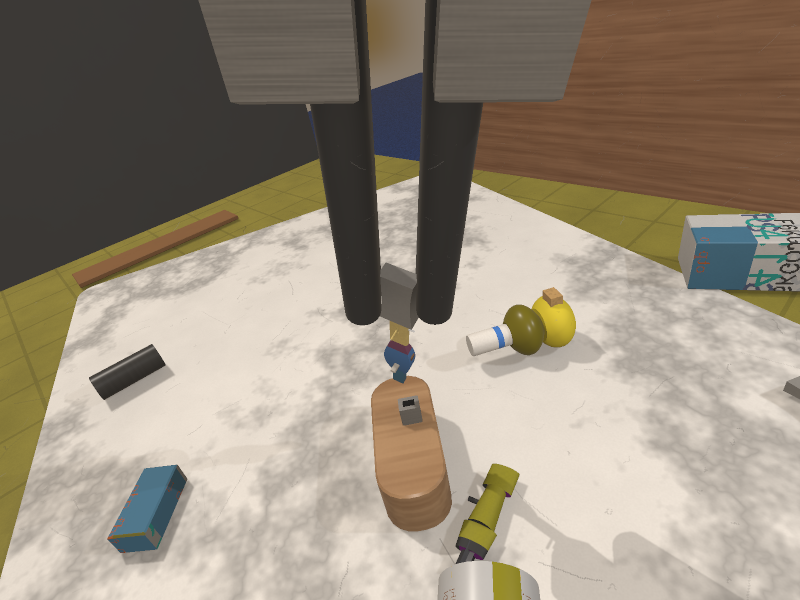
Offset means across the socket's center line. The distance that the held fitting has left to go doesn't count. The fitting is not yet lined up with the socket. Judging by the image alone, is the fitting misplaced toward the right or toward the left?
Toward the left

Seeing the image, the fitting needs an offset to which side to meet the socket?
The right

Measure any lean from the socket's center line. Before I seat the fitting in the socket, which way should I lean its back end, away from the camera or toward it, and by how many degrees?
Away from the camera, by 20.4 degrees.

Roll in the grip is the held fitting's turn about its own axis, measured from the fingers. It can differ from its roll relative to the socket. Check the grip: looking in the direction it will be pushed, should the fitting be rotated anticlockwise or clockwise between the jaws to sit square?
It should be rotated anticlockwise between the jaws.

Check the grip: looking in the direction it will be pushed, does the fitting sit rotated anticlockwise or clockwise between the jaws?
It sits rotated clockwise between the jaws.

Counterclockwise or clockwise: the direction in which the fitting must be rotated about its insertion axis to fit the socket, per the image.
counterclockwise

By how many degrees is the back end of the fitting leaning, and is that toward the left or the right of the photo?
6.0°, toward the right.

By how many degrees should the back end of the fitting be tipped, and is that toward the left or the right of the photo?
6.0°, toward the left.

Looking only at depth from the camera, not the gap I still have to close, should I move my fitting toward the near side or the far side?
Toward the near side.
